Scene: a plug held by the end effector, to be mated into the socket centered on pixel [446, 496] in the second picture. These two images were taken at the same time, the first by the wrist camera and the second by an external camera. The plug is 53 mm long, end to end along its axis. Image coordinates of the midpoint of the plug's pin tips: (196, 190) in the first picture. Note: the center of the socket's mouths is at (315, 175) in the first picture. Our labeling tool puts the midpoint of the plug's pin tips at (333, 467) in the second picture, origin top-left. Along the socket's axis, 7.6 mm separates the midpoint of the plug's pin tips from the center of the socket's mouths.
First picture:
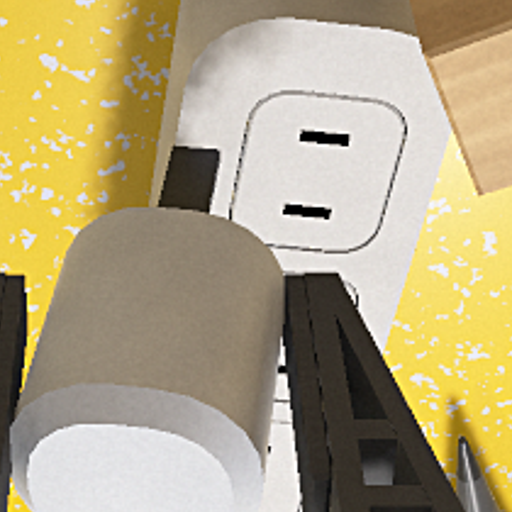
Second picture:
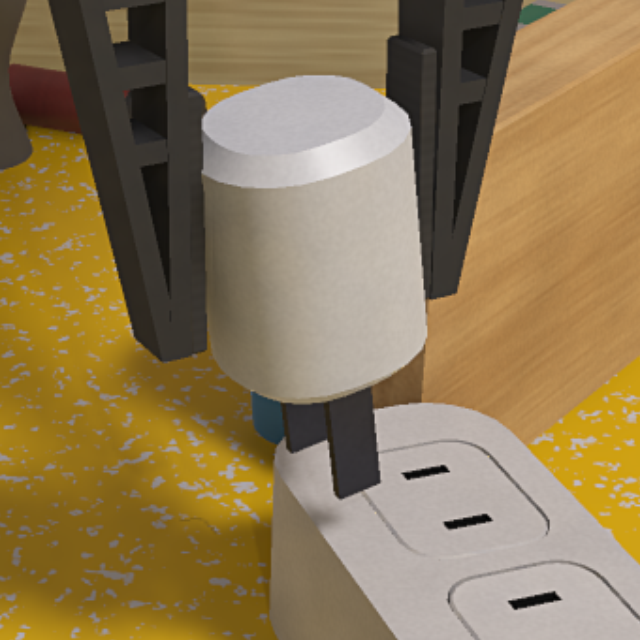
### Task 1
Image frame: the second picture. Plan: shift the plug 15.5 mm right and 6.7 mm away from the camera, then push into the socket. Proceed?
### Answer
Not yet. Tilt the plug's tail end 7° right and 4° away from the camera, pivoting on its tip. Turn it 7° clockwise, as seen from its tail end. Then make that move, and slide it straight in.
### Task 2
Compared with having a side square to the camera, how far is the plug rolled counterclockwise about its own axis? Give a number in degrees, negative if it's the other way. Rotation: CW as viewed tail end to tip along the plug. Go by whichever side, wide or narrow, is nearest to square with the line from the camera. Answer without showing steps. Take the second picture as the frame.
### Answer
27
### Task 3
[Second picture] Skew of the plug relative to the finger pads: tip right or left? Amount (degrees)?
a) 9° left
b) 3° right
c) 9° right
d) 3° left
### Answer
c
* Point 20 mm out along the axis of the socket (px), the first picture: (327, 270)
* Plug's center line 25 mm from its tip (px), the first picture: (169, 314)
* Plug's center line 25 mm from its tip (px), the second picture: (315, 311)
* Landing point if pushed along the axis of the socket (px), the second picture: (330, 514)
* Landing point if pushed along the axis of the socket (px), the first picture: (195, 156)
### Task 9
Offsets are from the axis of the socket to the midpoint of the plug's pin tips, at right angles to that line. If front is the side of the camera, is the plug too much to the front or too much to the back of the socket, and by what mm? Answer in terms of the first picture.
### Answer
Too much to the front, 4.8 mm.
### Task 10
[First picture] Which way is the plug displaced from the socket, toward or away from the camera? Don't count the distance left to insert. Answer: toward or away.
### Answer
toward
